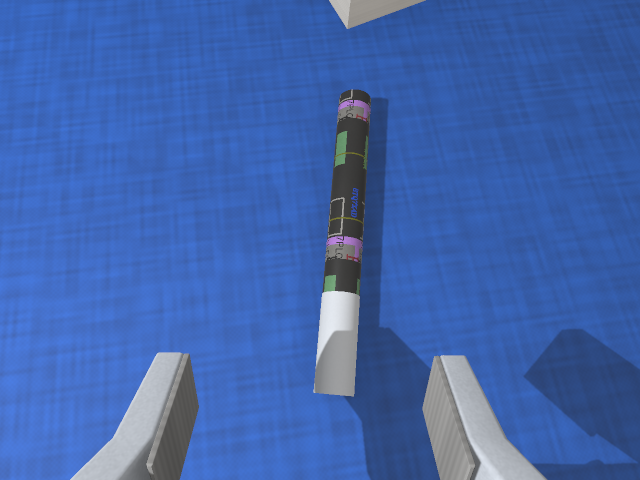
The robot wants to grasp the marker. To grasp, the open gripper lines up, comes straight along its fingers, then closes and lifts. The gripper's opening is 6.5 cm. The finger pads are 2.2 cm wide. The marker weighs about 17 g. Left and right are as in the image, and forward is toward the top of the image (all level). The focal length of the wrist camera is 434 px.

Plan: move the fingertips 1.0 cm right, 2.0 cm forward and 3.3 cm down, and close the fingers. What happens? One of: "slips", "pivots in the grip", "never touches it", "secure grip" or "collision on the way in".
never touches it
